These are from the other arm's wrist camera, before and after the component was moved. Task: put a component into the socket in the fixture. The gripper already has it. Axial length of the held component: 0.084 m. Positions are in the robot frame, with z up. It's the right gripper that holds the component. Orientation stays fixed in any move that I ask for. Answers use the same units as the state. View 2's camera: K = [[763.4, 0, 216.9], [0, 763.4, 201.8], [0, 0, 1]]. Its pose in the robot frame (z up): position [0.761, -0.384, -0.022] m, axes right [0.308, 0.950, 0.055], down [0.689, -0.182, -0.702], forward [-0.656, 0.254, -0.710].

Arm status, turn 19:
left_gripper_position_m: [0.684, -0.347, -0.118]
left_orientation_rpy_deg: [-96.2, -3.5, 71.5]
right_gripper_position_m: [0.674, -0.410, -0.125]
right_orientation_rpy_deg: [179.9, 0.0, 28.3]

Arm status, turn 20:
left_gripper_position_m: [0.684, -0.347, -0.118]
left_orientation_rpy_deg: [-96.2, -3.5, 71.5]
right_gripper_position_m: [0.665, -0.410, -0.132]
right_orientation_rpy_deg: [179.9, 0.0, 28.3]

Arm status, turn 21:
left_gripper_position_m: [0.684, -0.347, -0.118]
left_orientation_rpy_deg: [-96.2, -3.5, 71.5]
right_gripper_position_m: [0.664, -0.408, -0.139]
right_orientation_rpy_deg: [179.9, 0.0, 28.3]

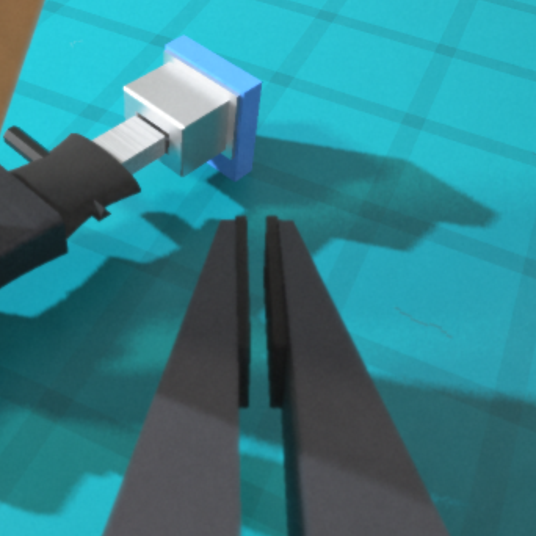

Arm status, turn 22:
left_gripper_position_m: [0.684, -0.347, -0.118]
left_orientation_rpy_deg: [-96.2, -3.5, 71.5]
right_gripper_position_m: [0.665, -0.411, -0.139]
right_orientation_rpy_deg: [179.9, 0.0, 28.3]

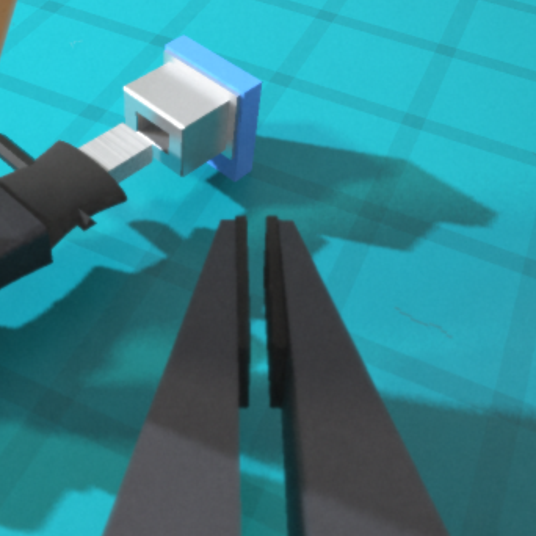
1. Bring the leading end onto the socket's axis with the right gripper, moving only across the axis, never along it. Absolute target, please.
[0.665, -0.411, -0.139]
